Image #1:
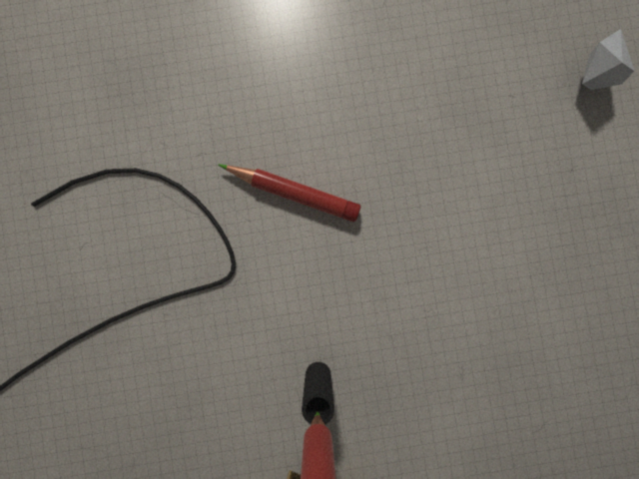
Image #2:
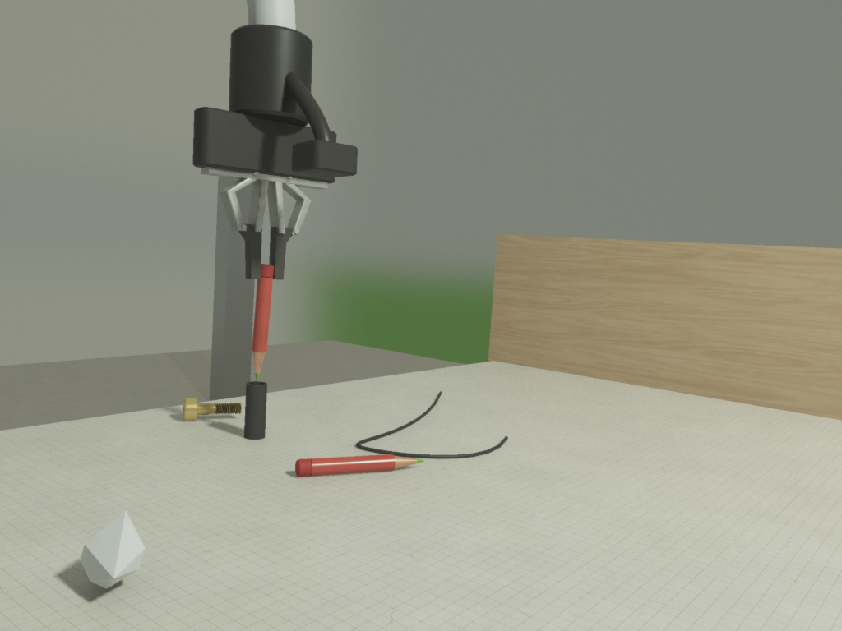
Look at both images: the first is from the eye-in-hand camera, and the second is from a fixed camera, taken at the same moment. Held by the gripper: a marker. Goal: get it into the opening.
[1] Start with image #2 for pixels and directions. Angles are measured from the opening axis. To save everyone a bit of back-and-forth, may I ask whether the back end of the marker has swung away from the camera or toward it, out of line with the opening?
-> Toward
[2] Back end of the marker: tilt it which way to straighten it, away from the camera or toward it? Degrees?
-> Away from the camera, 4.5°
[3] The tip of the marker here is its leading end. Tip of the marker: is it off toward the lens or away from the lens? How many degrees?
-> Away from the lens, 4.5°
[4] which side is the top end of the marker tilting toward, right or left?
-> right
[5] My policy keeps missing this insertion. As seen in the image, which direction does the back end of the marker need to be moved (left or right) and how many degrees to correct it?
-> Left, 2.0 degrees
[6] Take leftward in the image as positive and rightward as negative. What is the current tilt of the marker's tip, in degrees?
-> 2.0°
